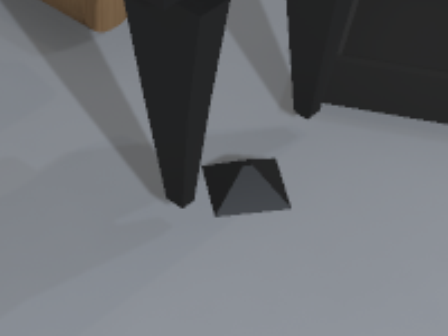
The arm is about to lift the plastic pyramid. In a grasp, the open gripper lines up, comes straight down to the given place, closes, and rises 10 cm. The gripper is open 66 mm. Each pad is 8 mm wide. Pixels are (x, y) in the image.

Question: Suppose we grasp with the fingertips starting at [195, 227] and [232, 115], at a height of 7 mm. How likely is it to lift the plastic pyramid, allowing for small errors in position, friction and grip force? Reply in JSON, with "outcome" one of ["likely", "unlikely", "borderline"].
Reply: {"outcome": "unlikely"}
